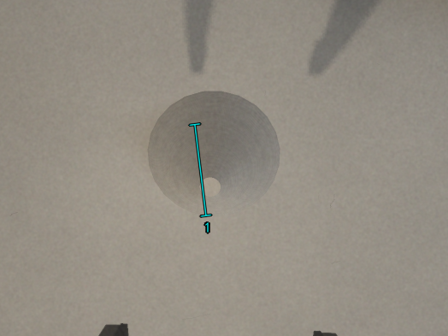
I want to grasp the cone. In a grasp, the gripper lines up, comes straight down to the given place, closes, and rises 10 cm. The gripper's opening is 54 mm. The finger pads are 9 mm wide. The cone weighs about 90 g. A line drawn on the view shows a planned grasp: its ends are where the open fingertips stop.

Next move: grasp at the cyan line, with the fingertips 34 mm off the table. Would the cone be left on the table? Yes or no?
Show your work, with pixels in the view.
Open fingertips: (194, 124) and (205, 215)
Way in: clear.
The fingers overlap it by 13 mm from their tips.
They meet a corner or a slope.
That's too steep for friction to hold.
Answer: Yes
